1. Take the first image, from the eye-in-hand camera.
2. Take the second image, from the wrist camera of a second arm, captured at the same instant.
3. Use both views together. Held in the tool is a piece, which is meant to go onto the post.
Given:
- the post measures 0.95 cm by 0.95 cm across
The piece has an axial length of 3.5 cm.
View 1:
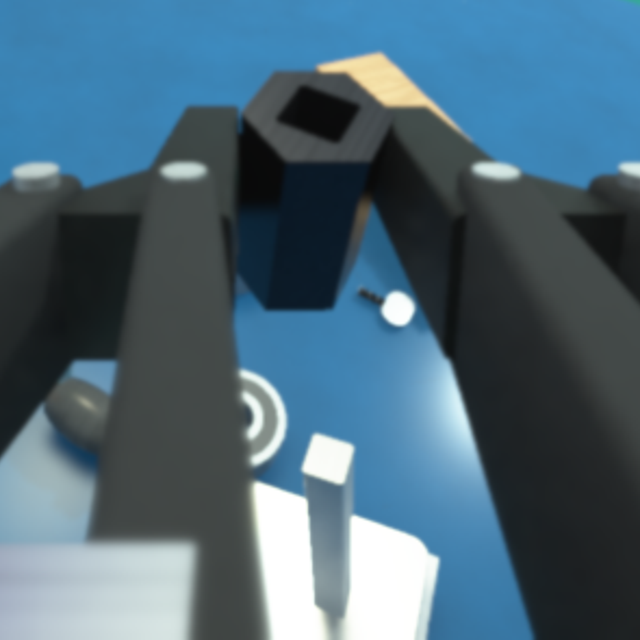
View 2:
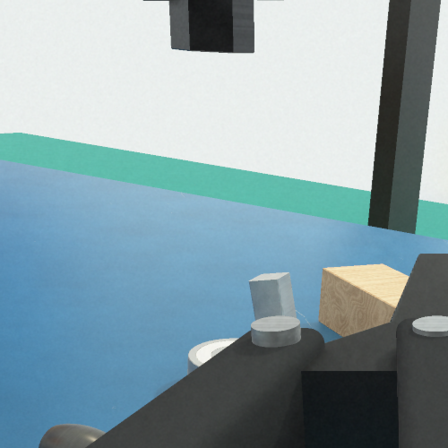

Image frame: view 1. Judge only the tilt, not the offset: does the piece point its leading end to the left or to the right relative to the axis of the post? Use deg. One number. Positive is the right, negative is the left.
-8.7

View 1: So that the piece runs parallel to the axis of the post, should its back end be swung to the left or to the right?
Left

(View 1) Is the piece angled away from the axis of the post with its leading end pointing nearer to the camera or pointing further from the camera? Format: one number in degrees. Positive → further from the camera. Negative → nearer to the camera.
6.4

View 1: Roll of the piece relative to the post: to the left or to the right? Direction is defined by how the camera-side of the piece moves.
Left

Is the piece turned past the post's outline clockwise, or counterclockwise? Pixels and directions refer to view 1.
clockwise

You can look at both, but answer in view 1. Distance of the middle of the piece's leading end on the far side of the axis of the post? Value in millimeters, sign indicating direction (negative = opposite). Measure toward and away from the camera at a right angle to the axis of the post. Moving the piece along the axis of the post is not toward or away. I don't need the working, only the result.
-2.5

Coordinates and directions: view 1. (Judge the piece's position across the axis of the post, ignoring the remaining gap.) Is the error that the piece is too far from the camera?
No
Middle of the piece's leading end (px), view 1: x=293, y=264
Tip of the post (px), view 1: x=328, y=458
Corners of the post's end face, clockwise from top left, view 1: x=314, y=433, x=353, y=446, x=342, y=484, x=302, y=470
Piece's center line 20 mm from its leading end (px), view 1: x=306, y=185
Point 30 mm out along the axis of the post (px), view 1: x=325, y=377
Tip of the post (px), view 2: x=269, y=276
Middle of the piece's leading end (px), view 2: x=213, y=51
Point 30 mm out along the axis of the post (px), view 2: x=253, y=177
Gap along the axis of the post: 66.1 mm
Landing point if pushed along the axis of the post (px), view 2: x=251, y=280
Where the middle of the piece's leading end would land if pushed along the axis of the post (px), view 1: x=306, y=469
